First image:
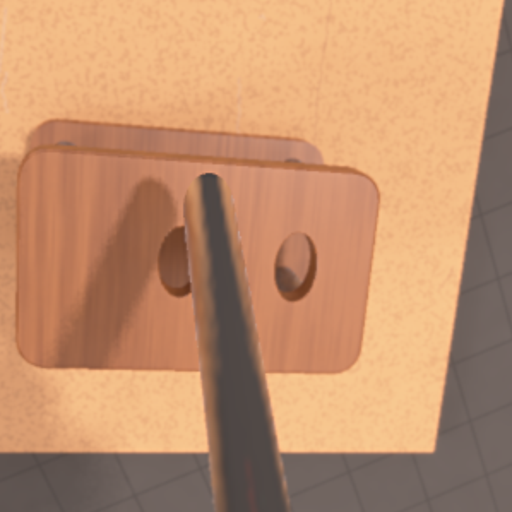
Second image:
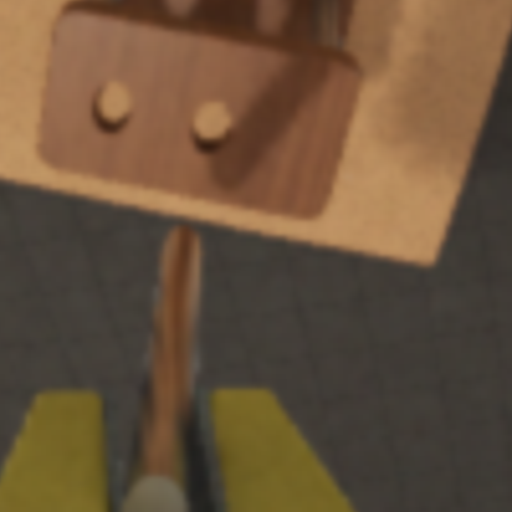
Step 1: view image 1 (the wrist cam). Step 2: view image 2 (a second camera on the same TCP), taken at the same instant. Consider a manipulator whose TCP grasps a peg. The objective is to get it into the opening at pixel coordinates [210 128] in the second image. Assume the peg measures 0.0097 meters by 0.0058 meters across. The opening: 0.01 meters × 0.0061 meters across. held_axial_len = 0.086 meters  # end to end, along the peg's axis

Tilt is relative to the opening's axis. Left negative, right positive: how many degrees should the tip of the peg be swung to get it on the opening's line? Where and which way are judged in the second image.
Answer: 2°
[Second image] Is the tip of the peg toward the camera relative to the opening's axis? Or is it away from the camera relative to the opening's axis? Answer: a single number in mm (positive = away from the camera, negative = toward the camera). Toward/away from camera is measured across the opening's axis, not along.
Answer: +11
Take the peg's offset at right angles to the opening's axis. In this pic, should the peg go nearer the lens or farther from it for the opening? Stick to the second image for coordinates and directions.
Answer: Nearer
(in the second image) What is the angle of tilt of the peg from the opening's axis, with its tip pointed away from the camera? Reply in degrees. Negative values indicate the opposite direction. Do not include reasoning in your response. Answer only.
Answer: +21
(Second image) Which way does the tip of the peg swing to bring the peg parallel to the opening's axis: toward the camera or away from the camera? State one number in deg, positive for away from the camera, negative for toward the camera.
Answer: -21
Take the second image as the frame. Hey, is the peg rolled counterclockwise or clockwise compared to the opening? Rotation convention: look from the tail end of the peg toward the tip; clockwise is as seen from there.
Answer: counterclockwise
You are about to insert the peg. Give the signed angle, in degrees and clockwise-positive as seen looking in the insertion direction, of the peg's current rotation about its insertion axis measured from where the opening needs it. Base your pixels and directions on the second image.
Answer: -6°
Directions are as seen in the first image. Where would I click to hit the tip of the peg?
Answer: (208, 210)
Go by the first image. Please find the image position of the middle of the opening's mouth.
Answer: (181, 262)
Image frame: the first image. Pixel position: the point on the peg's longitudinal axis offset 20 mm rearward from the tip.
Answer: (224, 317)
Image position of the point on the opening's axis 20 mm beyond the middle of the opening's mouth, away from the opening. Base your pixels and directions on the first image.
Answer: (197, 303)
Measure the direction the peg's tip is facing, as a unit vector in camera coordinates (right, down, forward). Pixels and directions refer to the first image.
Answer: [-0.16, -0.63, 0.76]
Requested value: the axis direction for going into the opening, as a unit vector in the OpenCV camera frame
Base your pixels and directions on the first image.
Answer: [-0.22, -0.32, 0.92]
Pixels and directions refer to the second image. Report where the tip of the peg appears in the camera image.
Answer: (181, 256)
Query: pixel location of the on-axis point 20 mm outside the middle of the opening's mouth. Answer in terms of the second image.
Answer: (199, 197)
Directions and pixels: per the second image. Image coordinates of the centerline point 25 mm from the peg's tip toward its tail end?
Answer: (176, 308)
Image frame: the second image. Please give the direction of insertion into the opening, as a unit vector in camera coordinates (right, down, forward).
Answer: [0.21, -0.45, 0.87]
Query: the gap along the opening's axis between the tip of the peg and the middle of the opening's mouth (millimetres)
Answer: 20
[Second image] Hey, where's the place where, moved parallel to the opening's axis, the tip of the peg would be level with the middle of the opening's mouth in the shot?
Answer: (194, 184)
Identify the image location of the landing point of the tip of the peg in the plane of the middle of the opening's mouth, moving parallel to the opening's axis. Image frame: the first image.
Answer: (190, 182)
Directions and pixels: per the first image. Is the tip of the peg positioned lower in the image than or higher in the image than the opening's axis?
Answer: higher
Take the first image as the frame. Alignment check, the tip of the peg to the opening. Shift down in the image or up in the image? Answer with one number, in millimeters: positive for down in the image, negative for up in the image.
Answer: +11
